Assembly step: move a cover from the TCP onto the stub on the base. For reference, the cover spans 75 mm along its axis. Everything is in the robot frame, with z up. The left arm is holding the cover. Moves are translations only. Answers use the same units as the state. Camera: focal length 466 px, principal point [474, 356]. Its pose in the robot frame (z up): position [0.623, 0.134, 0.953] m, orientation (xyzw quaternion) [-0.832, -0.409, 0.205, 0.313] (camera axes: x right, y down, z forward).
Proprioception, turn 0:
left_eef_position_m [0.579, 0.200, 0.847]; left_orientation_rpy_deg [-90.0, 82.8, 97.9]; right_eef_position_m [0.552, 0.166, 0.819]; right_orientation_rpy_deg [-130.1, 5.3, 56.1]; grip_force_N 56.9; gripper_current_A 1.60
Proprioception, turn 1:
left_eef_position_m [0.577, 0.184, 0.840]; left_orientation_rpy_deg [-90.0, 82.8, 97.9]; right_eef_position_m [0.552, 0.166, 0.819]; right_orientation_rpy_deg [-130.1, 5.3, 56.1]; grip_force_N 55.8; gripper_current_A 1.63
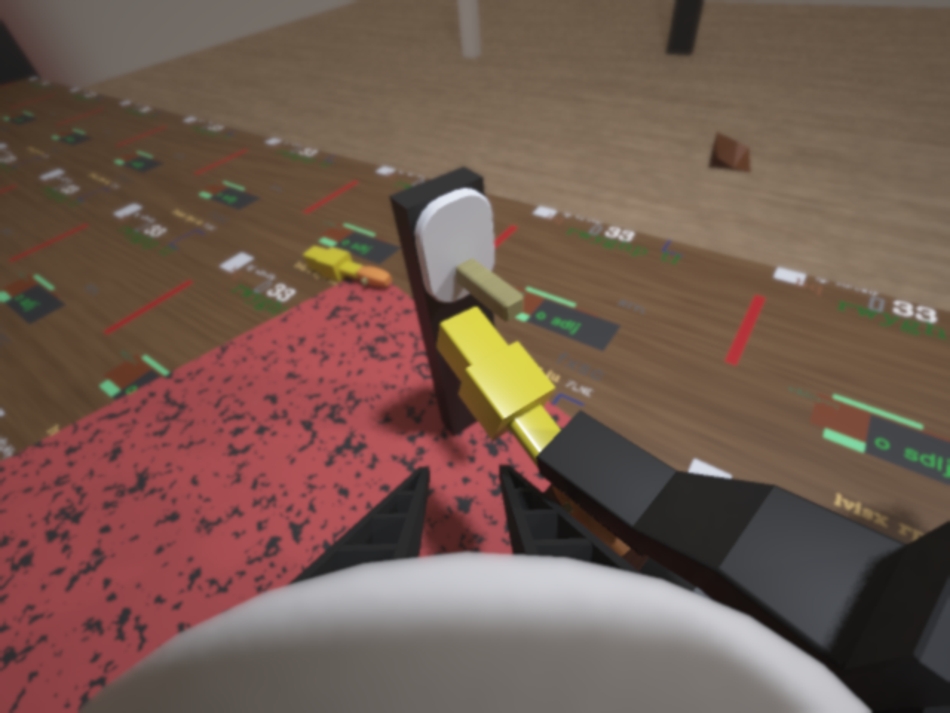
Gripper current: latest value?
1.63 A
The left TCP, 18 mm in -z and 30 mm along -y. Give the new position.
[0.577, 0.154, 0.822]
